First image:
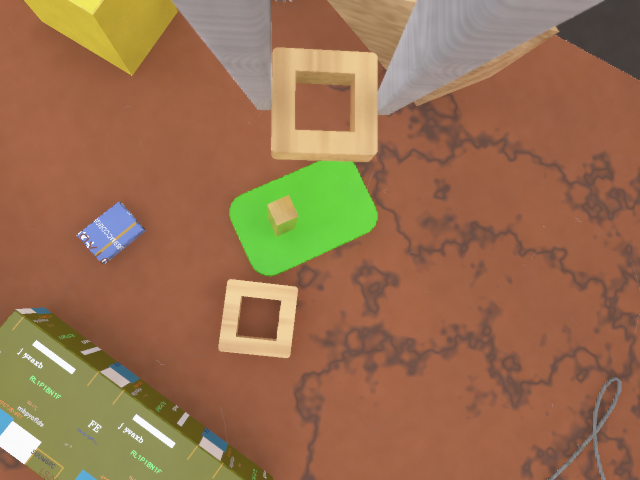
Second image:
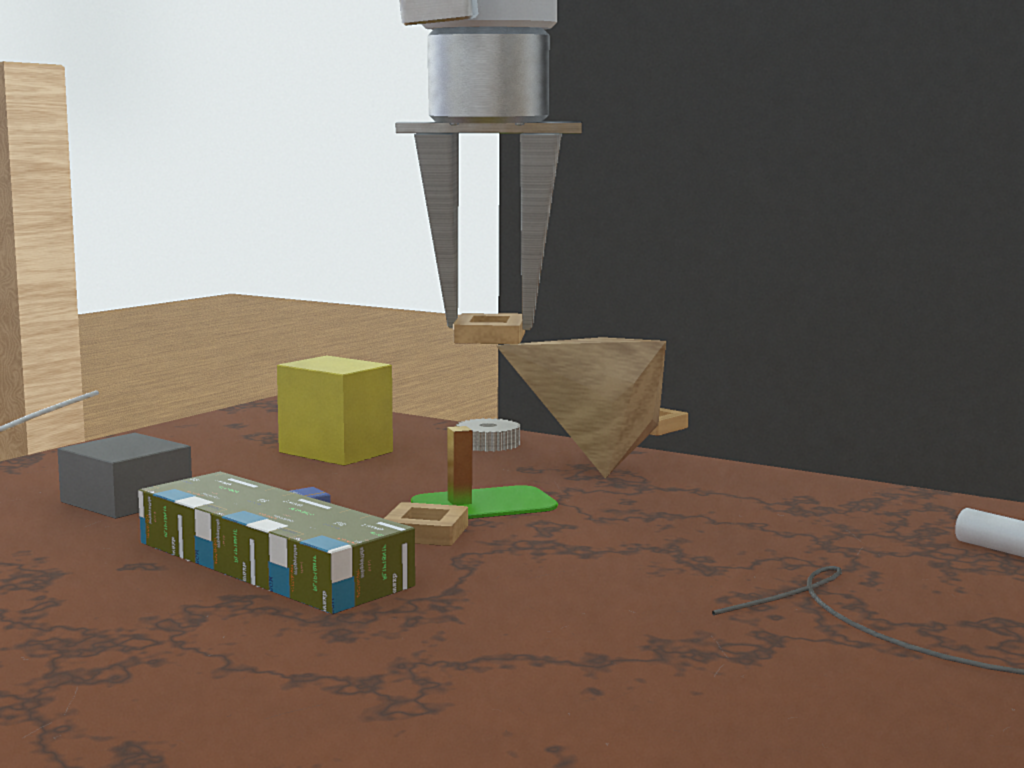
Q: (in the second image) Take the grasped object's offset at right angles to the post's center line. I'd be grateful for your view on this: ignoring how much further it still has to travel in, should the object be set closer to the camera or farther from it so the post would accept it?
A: closer

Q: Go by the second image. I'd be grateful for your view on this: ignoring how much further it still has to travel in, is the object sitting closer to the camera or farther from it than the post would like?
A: farther

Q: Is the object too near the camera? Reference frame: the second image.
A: No

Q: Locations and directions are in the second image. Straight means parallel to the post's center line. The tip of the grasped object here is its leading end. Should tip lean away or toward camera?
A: toward

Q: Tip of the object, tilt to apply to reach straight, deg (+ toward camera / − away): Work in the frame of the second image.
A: 2°

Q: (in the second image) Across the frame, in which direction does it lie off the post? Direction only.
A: right
